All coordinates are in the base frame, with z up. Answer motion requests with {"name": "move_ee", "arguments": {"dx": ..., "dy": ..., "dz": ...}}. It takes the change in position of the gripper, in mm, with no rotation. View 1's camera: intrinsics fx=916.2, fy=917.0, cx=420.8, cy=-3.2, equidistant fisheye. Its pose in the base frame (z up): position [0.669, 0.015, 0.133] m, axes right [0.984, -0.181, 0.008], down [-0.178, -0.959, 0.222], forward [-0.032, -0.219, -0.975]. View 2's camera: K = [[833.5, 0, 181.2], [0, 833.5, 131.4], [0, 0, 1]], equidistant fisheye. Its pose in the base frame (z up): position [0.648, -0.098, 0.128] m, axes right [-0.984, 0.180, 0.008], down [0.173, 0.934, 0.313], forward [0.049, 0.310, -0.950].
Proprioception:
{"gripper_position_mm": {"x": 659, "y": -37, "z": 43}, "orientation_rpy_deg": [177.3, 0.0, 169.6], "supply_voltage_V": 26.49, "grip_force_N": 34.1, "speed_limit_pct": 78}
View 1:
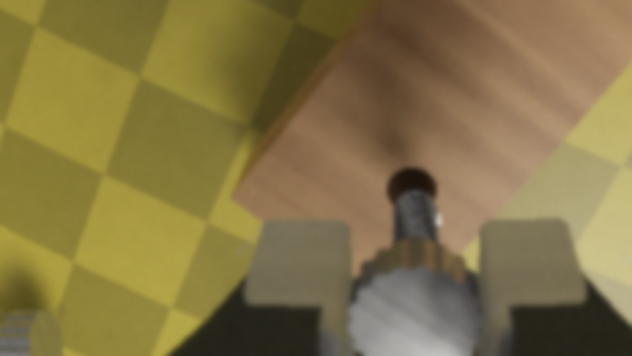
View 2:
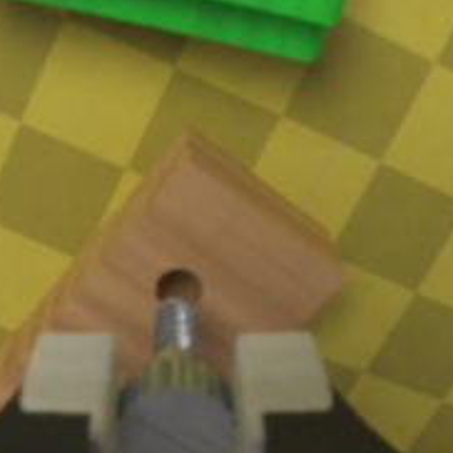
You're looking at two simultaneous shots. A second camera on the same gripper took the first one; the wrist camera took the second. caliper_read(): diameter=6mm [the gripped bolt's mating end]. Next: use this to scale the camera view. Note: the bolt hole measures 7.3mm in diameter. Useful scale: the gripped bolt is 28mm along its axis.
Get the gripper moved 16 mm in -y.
{"name": "move_ee", "arguments": {"dx": 0, "dy": -16, "dz": 0}}
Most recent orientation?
[177.3, 0.0, 169.6]
